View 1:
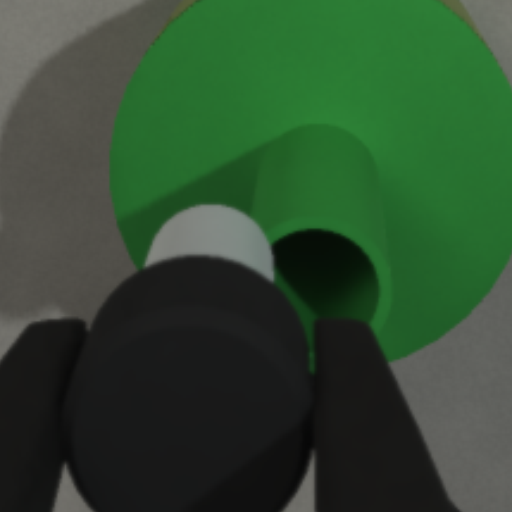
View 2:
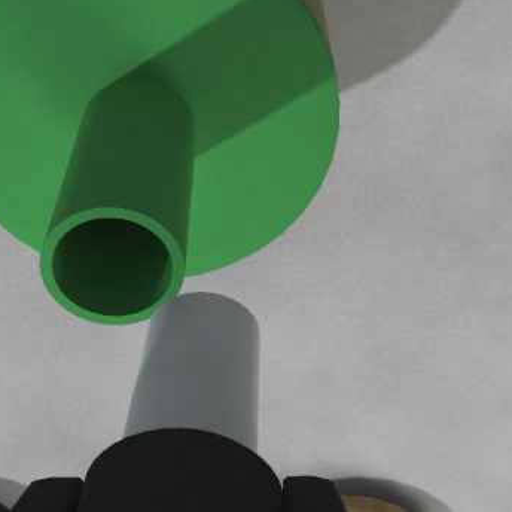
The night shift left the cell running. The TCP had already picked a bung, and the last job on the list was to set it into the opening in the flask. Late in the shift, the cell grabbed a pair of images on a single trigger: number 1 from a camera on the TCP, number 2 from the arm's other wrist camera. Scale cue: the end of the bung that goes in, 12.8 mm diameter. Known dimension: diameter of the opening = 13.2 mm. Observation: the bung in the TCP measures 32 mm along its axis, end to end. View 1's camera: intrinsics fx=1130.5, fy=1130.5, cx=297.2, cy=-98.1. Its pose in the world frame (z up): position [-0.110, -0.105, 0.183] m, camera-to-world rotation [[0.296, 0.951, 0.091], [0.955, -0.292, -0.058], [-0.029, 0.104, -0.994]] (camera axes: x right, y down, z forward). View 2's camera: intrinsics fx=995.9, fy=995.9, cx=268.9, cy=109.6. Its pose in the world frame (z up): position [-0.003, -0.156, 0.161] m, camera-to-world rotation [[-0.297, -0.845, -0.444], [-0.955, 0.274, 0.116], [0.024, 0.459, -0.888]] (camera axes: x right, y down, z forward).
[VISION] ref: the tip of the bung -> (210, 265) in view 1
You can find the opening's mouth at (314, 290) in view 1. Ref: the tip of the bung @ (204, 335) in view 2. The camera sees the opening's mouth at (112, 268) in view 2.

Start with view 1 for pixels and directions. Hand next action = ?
Swing the bung's back end 3 deg left and 3 deg farther from the camera, pivoting on its leading end. Shift the bung 10.6 mm right and 3.6 mm farther from the camera. Then push it straight in.
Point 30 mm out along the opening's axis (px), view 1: (309, 466)
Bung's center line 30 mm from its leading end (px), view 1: (189, 425)
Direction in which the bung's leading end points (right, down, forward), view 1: [-0.03, -0.06, 1.00]
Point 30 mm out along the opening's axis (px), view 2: (70, 485)
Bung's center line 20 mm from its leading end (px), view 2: (184, 490)
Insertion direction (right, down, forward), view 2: [-0.02, -0.46, 0.89]
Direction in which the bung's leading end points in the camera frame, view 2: [0.03, -0.50, 0.87]
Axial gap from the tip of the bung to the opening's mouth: 5.5 mm
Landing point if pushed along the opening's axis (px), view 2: (205, 303)
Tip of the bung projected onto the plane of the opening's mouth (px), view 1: (216, 242)
